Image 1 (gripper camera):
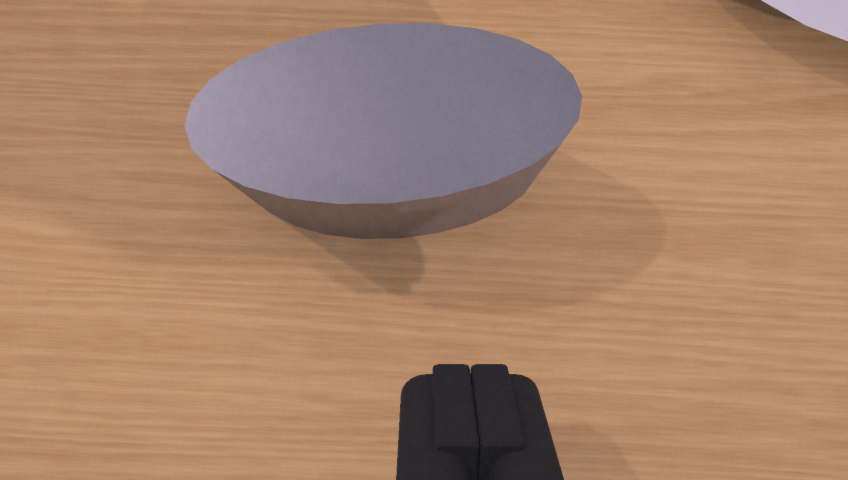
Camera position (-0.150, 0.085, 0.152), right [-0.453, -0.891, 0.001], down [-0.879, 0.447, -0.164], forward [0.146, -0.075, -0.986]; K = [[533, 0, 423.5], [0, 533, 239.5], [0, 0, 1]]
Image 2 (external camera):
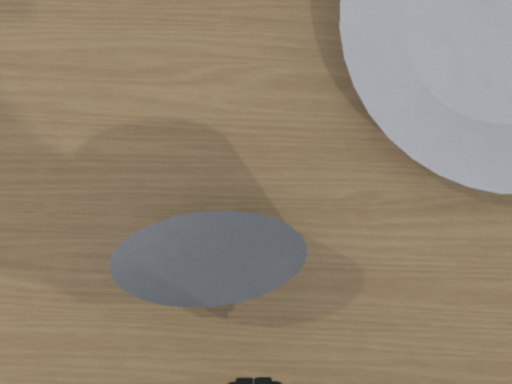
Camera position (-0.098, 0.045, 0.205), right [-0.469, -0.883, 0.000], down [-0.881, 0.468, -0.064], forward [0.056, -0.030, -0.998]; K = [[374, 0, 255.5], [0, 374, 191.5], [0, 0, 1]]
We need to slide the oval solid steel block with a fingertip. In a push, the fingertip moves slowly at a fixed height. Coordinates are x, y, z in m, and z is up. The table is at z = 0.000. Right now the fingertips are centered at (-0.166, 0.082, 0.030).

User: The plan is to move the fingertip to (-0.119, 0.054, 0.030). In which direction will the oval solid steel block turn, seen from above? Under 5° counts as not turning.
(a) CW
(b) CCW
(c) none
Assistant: b

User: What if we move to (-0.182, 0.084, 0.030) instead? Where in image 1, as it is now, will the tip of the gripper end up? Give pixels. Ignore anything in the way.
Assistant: (495, 463)

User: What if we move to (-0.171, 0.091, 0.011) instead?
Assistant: (441, 416)
